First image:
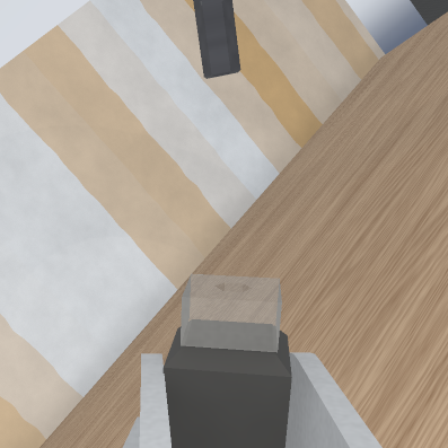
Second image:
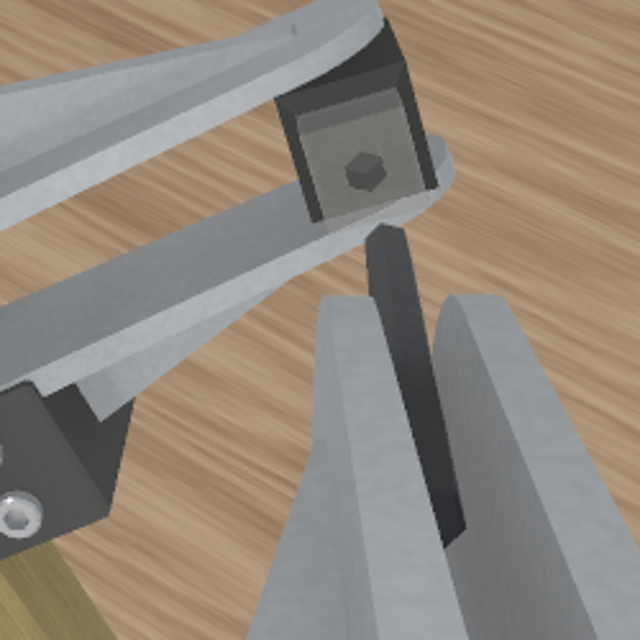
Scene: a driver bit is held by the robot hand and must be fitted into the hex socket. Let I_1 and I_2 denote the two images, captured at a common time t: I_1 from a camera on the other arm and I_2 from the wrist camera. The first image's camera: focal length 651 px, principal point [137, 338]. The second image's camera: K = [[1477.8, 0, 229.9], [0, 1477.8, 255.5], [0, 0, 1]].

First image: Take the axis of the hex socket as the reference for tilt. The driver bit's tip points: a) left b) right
b
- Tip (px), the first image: [222, 75]
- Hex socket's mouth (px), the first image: [233, 287]
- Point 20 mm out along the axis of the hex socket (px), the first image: [245, 81]
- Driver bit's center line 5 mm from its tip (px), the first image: [214, 17]
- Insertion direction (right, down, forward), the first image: [-0.01, 0.94, 0.35]
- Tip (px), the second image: [387, 244]
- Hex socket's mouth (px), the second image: [365, 171]
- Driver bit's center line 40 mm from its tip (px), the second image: [416, 446]
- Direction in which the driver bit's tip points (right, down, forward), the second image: [0.07, -0.25, 0.97]
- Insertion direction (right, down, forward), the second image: [-0.02, -0.41, 0.91]
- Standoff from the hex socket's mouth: 21 mm
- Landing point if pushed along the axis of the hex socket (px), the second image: [360, 148]
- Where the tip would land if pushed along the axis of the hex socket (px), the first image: [212, 285]

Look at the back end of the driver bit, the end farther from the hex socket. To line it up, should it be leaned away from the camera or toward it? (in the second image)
Away

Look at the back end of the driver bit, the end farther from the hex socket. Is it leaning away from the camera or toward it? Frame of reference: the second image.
Toward it
